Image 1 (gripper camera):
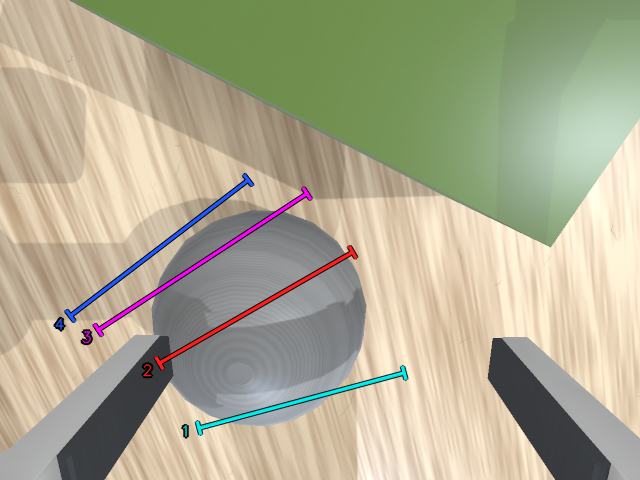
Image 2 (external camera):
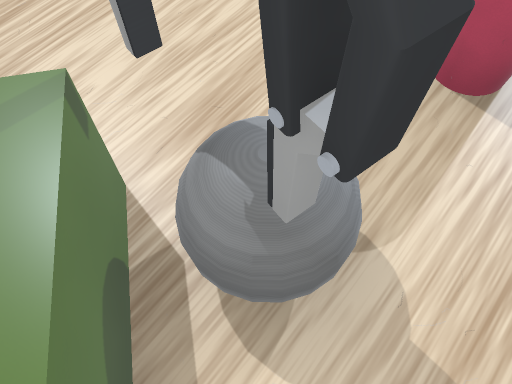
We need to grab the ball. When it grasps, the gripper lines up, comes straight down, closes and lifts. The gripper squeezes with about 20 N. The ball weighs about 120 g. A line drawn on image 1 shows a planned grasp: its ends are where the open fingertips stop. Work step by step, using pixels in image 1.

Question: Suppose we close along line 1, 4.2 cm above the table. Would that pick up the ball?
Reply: Open fingertips: [198, 428] and [404, 372]
Way in: clear.
The fingers overlap it by 1.6 cm from their tips.
They only catch its edge, so the first finger pushes it aside.
Answer: No.
